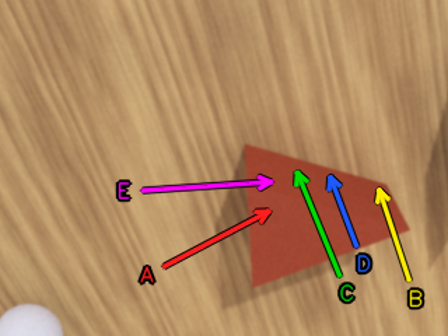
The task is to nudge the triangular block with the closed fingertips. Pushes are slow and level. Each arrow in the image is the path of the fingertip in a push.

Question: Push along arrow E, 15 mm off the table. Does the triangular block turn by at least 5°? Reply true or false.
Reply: true
